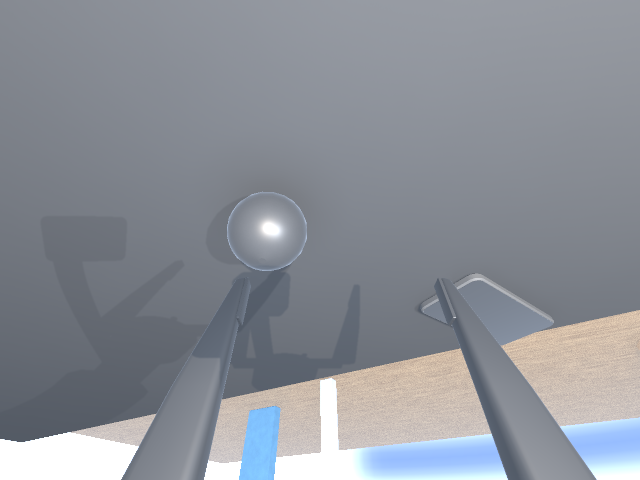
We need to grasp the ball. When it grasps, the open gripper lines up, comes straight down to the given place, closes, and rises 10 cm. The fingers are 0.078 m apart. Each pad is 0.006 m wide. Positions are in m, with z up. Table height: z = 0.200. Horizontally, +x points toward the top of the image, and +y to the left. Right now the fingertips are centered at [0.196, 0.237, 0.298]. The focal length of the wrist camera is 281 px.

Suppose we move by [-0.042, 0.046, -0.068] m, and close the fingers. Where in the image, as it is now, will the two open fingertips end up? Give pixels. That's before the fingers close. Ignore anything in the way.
[211, 239] and [323, 240]

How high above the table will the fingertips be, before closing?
0.029 m

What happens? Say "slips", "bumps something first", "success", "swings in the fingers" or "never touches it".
success

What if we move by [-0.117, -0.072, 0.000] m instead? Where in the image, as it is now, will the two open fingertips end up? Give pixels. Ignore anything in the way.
[380, 382] and [489, 382]

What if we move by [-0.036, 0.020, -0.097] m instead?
[254, 208] and [357, 208]

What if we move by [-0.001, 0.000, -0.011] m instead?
[254, 263] and [427, 263]

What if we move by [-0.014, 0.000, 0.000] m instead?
[255, 300] and [427, 300]

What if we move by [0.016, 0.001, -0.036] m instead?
[254, 200] and [419, 200]

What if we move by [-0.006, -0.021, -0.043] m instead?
[304, 224] and [447, 224]

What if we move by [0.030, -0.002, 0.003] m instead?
[240, 233] and [470, 233]
